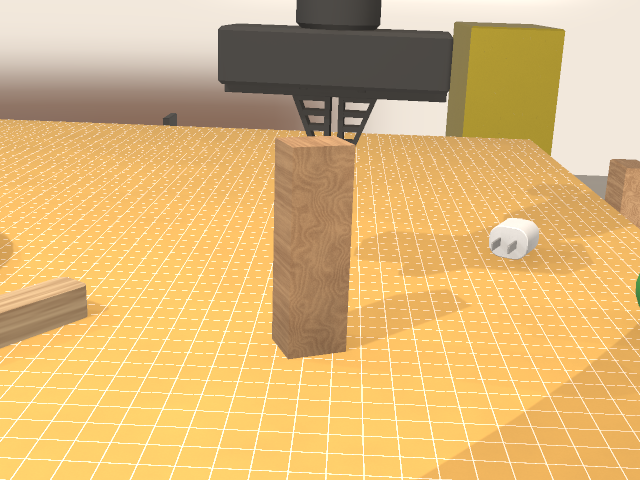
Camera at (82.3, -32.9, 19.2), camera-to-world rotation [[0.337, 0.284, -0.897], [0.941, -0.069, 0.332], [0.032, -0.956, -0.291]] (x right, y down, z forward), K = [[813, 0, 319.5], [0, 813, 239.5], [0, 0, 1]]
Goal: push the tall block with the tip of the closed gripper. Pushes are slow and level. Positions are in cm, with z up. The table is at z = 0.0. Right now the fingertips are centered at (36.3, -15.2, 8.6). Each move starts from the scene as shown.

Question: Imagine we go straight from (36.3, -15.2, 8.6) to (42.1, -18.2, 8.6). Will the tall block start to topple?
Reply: Yes.

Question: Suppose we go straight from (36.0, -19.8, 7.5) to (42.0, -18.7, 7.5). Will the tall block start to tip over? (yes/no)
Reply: yes
